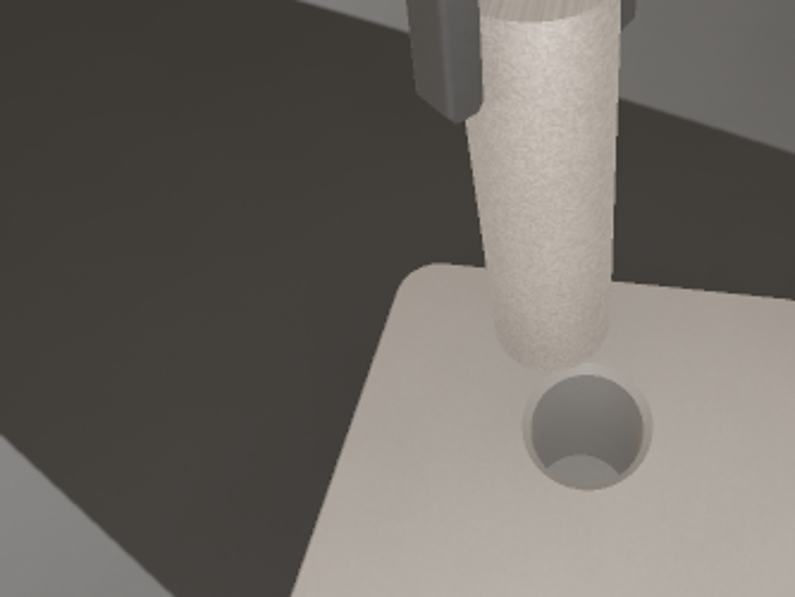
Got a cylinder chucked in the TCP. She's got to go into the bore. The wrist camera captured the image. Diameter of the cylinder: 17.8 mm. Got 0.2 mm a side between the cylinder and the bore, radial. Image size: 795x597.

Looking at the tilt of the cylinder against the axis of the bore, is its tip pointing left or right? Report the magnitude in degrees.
right, 3°
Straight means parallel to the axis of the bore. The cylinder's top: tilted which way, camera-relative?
Toward the camera.
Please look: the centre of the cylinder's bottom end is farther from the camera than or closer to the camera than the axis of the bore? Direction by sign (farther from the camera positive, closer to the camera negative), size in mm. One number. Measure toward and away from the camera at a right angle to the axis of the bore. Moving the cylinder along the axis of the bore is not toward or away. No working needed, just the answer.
+8.1
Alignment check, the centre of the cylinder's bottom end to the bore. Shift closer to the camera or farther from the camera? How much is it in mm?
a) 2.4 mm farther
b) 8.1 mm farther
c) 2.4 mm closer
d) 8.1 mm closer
d
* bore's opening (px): (587, 422)
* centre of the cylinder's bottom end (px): (552, 317)
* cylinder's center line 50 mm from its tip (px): (539, 75)
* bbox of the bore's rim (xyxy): [530, 370, 644, 480]
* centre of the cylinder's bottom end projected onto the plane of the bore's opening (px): (550, 373)
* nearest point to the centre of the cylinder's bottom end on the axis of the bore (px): (592, 367)
